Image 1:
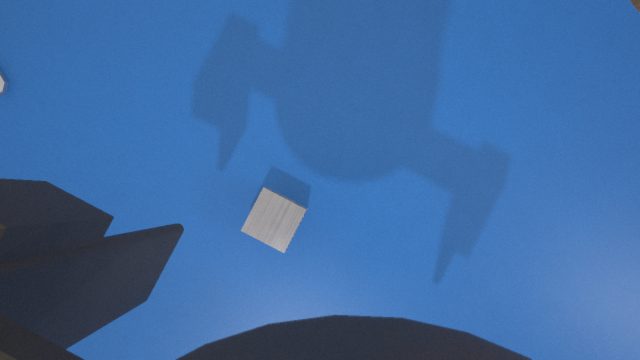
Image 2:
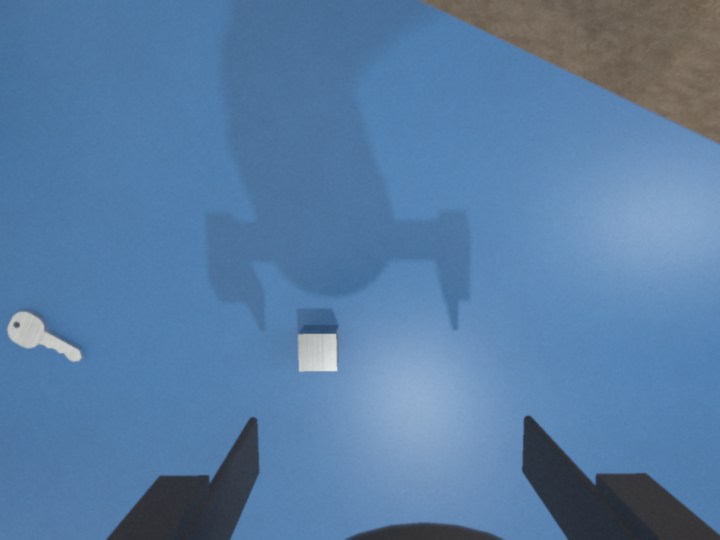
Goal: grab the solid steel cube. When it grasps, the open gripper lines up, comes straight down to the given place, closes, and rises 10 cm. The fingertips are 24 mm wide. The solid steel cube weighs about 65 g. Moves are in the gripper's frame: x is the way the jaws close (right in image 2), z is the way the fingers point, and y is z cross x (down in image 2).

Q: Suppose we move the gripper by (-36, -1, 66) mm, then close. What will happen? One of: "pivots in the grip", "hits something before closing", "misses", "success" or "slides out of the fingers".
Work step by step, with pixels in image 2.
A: Open fingertips: (227, 379) and (408, 377)
Their height above the table: 11 mm
Way in: clear.
The fingers overlap it by 9 mm from their tips.
Width at the pads: 19 mm
Once gripped, the pads press on it head-on.
Weight: about 65 g
Center of mass: (319, 347), 9 mm horizontally from the middle of where it's gripped
The pads can hold that.
Answer: success
